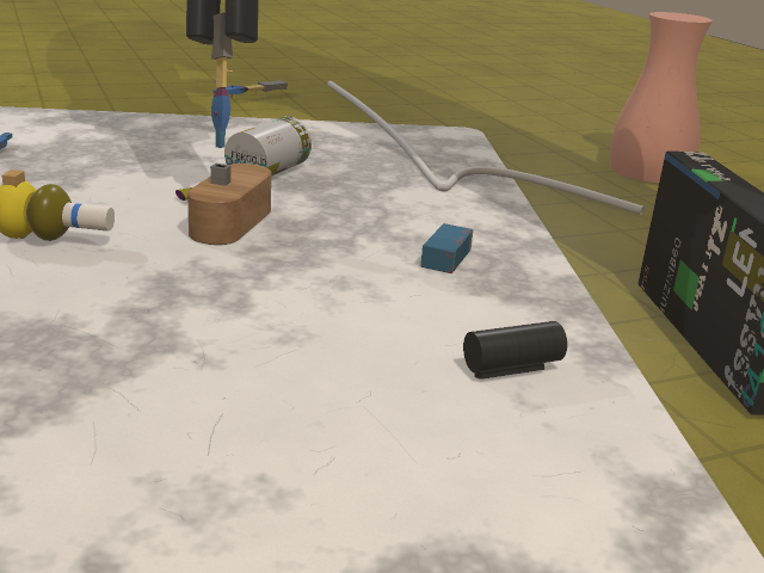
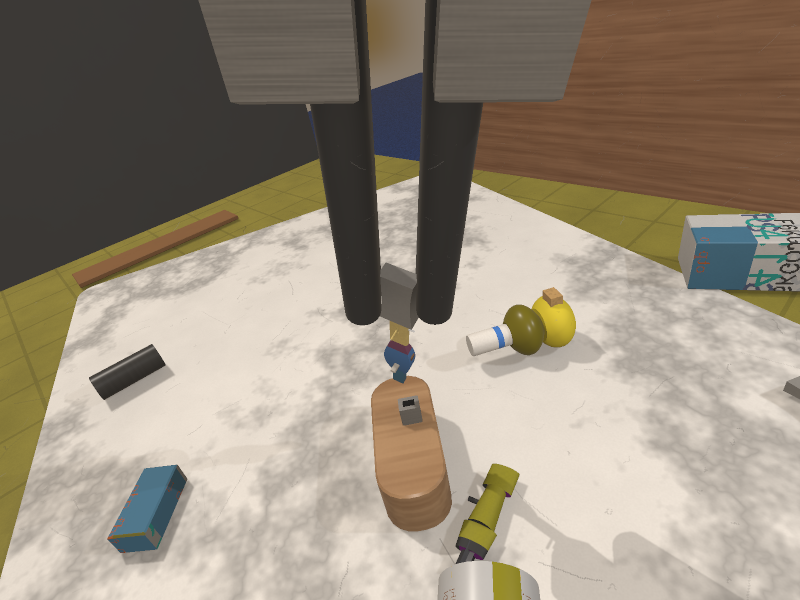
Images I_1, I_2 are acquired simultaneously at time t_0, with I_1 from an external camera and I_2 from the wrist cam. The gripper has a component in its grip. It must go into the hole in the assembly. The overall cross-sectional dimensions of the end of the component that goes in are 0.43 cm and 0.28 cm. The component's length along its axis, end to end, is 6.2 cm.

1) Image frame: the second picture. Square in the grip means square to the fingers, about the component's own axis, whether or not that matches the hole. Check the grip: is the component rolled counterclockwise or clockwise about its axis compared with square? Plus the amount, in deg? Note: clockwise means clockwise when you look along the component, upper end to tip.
Can't tell exactly from this view: probably between 37° clockwise and 8° clockwise. I'd look again from closer, or from another side.

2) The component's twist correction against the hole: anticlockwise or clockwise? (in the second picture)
The twist correction is anticlockwise.

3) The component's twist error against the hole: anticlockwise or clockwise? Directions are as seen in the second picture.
The twist error is clockwise.

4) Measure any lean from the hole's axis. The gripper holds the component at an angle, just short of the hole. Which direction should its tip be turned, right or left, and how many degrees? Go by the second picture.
Right, 6 degrees

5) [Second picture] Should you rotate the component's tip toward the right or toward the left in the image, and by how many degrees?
Toward the right, 6°

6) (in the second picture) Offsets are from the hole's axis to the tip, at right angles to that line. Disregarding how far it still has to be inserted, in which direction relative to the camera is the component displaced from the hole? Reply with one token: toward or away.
away

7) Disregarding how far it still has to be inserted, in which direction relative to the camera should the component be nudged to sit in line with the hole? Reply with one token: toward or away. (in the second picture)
toward

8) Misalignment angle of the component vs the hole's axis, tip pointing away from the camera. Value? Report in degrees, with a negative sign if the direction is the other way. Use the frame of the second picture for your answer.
20

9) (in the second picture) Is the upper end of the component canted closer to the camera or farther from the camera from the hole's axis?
Closer
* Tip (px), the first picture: (220, 147)
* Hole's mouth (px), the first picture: (220, 166)
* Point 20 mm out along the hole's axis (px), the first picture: (220, 125)
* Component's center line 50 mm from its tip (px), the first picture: (222, 40)
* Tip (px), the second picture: (399, 378)
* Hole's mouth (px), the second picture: (408, 403)
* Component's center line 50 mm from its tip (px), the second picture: (399, 301)
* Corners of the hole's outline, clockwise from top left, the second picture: (402, 401), (413, 399), (414, 404), (403, 407)
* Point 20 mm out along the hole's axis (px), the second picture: (399, 365)
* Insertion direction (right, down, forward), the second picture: [0.17, 0.82, 0.55]
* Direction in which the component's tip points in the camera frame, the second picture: [0.00, 0.60, 0.80]
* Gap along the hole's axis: 10.4 mm
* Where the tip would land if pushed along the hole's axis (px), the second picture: (404, 397)
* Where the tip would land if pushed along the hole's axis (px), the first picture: (220, 168)
